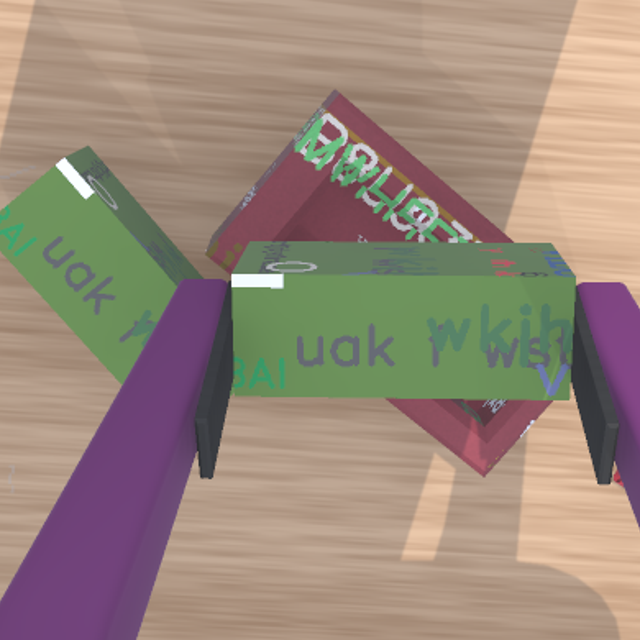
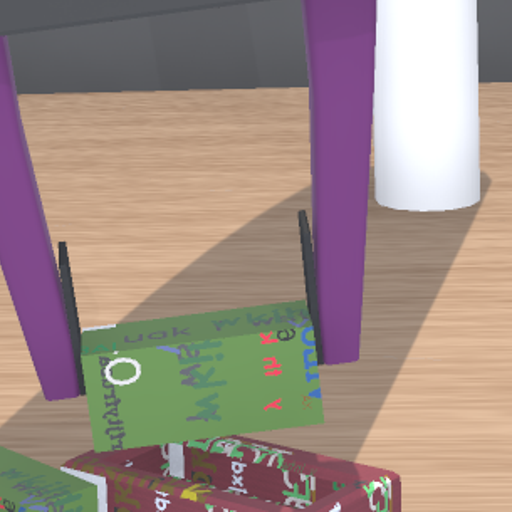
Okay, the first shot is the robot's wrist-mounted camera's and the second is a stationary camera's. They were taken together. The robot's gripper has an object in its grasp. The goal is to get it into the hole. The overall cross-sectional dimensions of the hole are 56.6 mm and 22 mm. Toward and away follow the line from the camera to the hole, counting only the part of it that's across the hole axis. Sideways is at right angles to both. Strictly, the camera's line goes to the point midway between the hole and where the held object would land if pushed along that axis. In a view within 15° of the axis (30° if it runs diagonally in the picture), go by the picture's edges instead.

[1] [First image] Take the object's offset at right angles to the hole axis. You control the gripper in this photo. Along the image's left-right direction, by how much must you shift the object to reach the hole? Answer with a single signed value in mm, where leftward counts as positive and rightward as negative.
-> -2.5 mm
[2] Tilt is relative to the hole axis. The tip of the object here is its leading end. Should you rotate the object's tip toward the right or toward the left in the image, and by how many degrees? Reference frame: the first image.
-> Toward the left, 6°
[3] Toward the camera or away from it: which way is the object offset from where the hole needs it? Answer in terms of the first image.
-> Toward
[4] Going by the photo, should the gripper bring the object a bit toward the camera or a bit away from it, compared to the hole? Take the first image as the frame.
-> A bit away from the camera, 5.8 mm.
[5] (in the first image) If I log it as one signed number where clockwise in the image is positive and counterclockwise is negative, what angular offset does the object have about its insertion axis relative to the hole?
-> -40°
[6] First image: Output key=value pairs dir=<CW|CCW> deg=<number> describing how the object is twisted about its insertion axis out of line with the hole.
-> dir=CCW deg=40
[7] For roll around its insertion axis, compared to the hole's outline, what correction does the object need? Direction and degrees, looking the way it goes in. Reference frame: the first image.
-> Clockwise 40°
